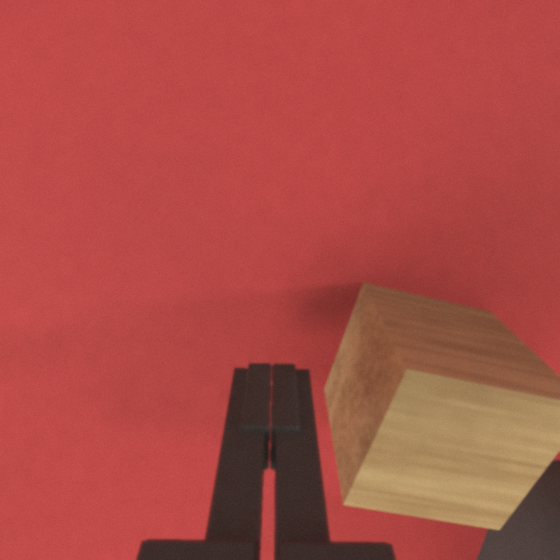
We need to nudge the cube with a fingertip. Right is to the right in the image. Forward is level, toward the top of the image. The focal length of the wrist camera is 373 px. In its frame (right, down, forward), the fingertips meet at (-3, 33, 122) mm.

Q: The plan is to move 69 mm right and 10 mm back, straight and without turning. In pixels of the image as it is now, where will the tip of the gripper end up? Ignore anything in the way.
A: (475, 405)

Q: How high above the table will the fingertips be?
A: 36 mm

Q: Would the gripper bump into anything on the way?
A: Yes

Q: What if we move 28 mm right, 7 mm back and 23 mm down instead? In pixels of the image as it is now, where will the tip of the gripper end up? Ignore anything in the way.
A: (344, 357)
